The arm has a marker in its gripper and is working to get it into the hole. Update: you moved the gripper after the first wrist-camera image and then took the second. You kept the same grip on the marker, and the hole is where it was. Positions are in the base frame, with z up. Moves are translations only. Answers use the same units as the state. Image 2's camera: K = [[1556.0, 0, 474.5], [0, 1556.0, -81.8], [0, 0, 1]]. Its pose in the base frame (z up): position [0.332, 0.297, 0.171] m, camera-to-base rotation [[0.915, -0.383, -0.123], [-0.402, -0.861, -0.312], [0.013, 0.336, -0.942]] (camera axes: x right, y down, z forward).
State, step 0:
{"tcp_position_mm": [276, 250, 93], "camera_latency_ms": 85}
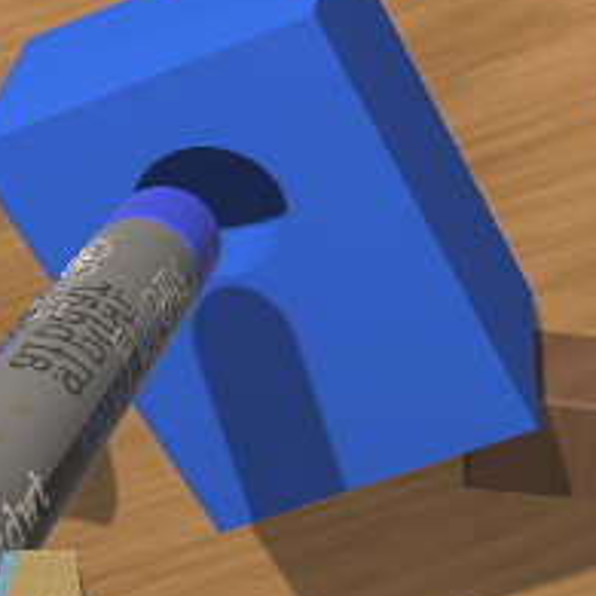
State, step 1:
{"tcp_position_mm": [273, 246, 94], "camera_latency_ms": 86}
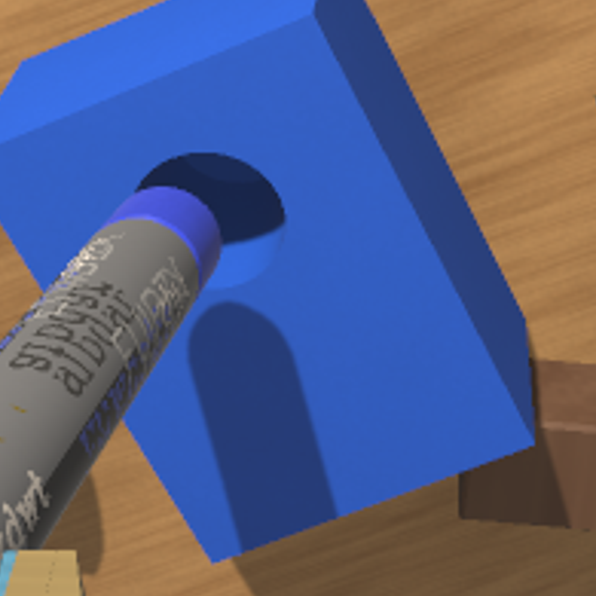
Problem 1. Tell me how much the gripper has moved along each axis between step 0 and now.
[-3, -4, 1]
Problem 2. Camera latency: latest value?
86 ms
